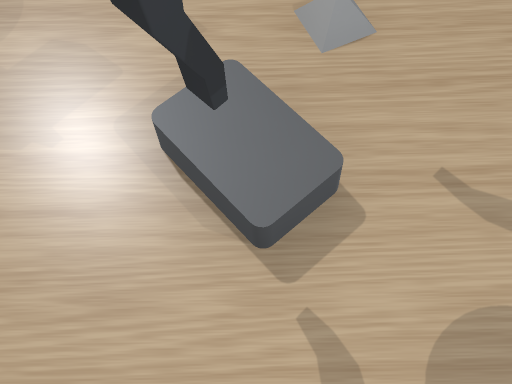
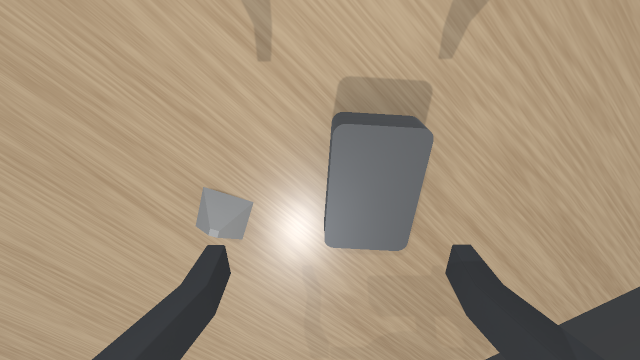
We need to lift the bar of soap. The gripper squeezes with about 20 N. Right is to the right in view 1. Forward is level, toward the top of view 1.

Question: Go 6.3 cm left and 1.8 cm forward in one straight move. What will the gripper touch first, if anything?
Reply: Nothing
